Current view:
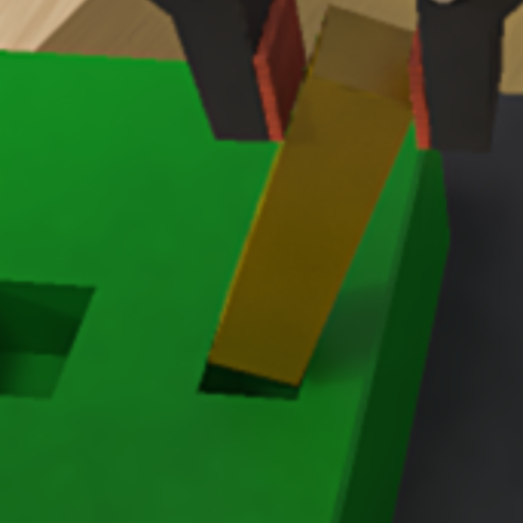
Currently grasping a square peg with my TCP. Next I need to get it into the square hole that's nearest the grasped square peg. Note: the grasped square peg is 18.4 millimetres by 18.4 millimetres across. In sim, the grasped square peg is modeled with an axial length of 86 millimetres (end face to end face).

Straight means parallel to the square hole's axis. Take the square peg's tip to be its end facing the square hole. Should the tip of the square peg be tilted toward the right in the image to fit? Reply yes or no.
yes
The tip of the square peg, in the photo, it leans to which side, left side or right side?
left
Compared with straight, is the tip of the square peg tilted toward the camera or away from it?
The tip is tilted 9° away from the camera.
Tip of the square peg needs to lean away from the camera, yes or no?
No
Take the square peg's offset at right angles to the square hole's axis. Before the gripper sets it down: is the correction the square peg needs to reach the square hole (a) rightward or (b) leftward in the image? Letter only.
b
